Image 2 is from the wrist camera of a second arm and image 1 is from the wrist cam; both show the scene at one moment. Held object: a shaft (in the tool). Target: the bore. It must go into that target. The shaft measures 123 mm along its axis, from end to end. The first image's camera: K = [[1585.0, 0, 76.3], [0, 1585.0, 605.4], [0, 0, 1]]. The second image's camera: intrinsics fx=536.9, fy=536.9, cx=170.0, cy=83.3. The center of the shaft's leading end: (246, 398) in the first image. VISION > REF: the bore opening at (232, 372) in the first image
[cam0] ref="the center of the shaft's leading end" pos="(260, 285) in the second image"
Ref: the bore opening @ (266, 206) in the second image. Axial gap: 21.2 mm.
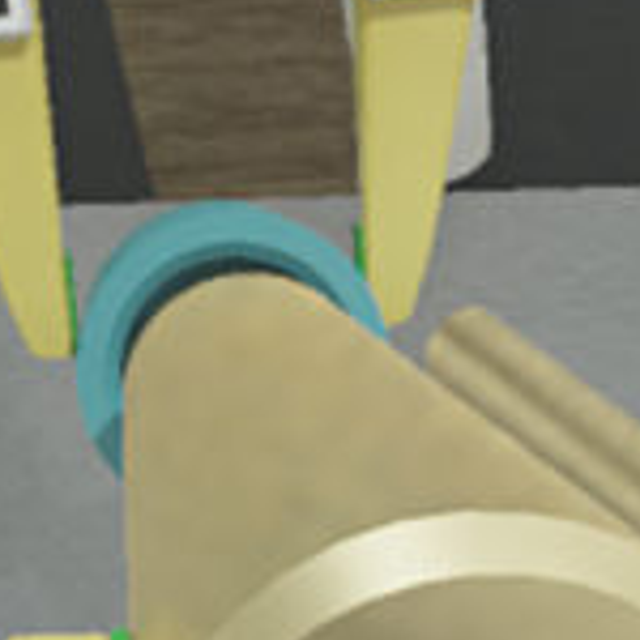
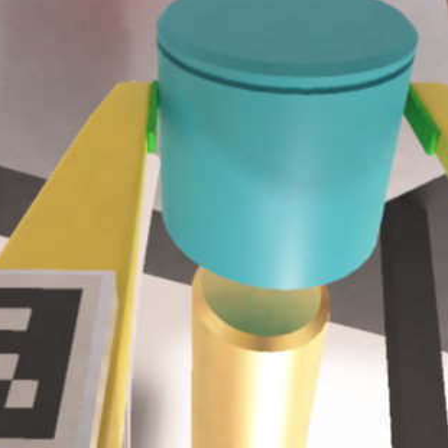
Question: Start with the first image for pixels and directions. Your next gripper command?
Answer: It's lined up and straight, so push it straight in.
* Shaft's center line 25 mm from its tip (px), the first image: (265, 437)
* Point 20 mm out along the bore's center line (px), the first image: (245, 396)
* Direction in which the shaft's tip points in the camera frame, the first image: [0.02, -0.28, 0.96]
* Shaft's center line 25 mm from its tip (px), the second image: (253, 363)
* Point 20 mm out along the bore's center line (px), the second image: (260, 281)
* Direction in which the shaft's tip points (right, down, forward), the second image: [-0.01, -0.89, -0.45]
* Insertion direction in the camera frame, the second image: [-0.02, -0.89, -0.45]
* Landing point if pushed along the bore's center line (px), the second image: (266, 205)
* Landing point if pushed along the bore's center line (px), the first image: (232, 373)
